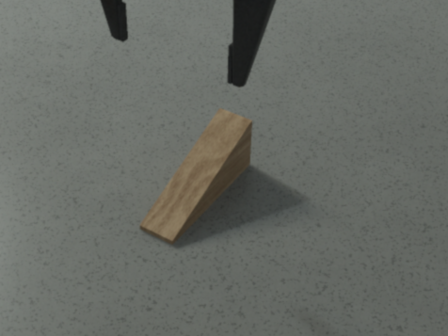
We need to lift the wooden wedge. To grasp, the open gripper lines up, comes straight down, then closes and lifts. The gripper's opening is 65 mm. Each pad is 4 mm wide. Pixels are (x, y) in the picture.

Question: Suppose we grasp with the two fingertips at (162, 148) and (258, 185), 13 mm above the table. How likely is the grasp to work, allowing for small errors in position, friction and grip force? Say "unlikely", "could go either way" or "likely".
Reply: likely
